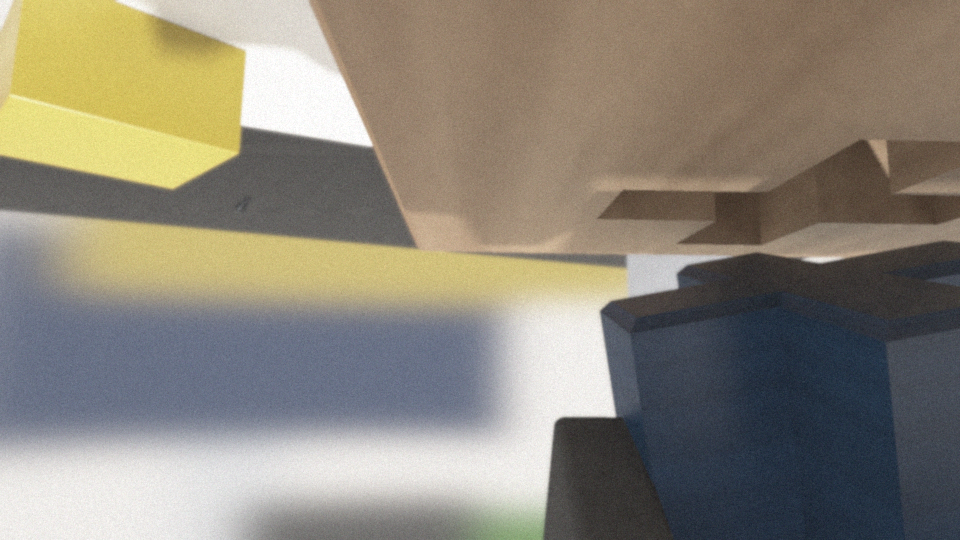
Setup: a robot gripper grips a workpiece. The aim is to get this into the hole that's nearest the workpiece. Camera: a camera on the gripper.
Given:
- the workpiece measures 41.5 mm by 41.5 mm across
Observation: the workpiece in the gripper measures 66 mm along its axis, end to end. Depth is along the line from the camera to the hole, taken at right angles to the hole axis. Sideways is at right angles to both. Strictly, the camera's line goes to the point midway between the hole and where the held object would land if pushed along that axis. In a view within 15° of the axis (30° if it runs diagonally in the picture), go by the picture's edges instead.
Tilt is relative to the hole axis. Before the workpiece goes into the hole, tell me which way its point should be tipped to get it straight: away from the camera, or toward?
Away

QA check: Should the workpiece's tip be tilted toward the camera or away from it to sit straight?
The tip should be tilted 19° away from the camera.

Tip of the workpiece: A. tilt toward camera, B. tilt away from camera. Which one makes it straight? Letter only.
B

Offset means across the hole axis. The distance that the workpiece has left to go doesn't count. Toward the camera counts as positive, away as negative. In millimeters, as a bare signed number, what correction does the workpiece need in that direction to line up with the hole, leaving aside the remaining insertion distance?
-2

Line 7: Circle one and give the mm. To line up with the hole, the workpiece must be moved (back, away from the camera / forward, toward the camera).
Back, away from the camera, 2 mm

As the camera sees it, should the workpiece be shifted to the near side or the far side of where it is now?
the far side

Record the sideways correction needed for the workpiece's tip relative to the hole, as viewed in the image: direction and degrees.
Right, 2°

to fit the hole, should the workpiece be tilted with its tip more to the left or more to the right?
right

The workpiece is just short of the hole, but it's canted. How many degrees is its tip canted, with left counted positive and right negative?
+2°
